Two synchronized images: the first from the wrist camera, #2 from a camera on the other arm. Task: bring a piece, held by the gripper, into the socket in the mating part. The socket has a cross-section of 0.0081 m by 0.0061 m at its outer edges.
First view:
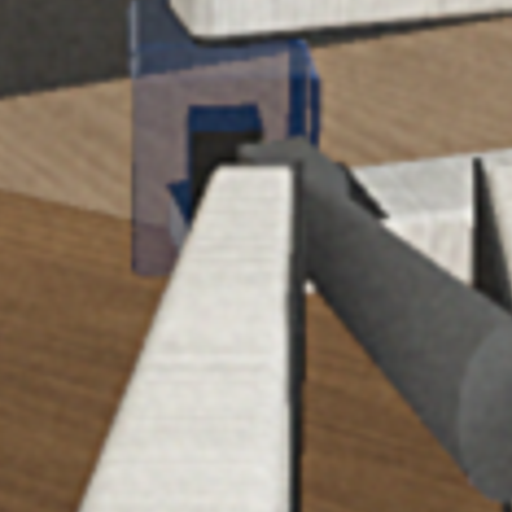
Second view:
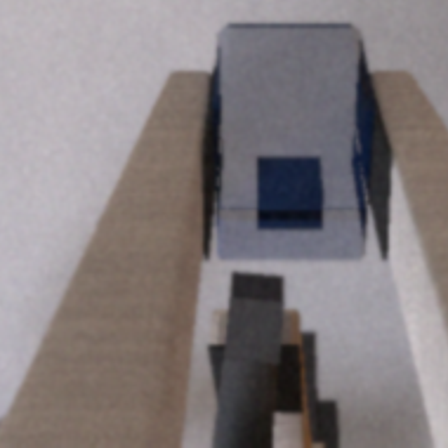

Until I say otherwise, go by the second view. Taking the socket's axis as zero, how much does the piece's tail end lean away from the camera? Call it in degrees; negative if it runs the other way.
-14

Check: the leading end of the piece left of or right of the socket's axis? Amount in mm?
left, 4.0 mm

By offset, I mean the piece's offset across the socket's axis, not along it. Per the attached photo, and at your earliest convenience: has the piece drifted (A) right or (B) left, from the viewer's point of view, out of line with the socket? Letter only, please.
B

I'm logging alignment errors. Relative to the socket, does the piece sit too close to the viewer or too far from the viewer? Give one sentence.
It sits too close to the viewer.

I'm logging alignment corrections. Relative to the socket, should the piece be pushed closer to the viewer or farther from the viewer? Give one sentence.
It should be pushed farther from the viewer.

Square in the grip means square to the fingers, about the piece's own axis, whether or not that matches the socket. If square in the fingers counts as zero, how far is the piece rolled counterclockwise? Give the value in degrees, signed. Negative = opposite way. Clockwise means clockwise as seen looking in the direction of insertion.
2
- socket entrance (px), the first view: (227, 177)
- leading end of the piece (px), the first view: (270, 186)
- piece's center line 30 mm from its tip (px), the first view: (457, 365)
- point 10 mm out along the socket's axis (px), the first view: (237, 233)
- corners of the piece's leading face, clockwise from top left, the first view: (236, 145), (300, 134), (303, 226), (239, 238)
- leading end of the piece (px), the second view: (257, 286)
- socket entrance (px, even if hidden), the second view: (288, 210)
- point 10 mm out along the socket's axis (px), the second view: (287, 266)
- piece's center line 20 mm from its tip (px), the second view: (244, 419)
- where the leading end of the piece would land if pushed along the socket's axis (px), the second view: (257, 225)
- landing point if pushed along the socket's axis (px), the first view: (256, 130)

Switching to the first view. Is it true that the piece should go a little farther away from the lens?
Yes

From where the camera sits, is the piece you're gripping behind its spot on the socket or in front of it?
In front

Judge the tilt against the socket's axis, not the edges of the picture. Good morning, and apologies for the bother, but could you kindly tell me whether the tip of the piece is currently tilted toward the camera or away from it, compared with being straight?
Away

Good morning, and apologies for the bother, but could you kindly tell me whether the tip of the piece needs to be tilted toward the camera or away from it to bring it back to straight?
Toward
